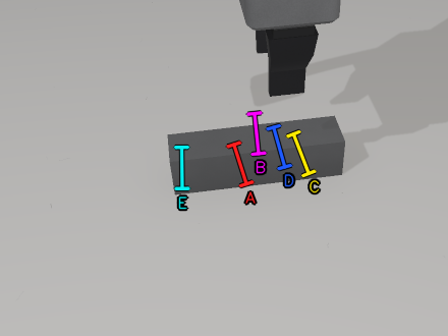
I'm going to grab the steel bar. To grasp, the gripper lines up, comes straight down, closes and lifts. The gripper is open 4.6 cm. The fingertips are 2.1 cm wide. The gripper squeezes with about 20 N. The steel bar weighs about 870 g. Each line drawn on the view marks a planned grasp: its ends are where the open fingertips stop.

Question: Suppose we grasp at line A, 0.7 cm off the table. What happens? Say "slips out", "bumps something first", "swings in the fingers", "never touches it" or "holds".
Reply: holds
